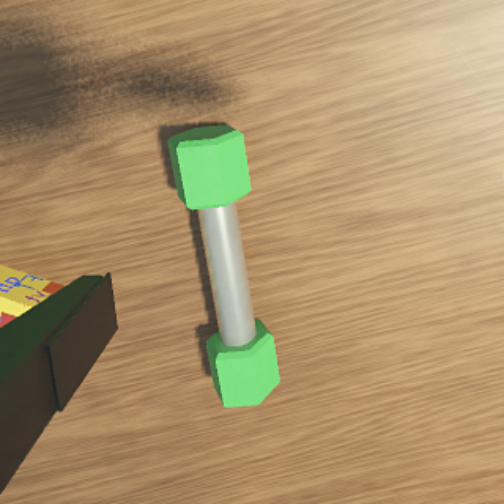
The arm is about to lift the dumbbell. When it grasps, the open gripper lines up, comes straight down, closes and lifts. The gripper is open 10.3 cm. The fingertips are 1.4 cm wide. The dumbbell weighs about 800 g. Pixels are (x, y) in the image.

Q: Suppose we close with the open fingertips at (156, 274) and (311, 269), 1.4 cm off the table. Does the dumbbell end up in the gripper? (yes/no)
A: yes
